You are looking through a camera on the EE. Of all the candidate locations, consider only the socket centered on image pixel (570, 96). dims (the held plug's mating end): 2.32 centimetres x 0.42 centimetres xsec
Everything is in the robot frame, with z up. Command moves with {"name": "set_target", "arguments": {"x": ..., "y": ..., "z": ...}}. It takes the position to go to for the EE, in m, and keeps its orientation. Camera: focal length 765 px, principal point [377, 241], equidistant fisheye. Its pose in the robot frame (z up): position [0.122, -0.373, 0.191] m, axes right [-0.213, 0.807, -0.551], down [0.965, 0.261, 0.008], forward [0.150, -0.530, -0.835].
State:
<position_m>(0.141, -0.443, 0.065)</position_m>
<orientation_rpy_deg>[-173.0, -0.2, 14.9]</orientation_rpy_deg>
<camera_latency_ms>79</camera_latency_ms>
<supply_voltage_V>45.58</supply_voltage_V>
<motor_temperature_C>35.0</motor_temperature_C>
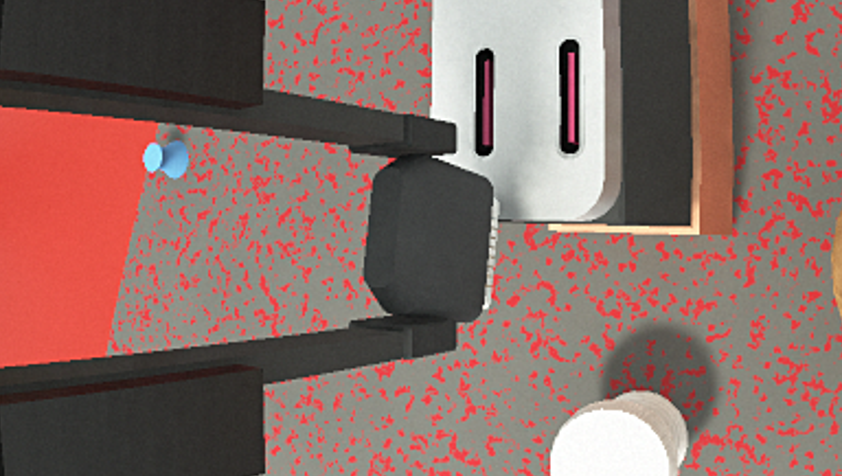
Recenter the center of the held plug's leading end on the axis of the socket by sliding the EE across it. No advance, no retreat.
{"name": "set_target", "arguments": {"x": 0.106, "y": -0.434, "z": 0.066}}
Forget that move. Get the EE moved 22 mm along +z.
{"name": "set_target", "arguments": {"x": 0.141, "y": -0.443, "z": 0.087}}
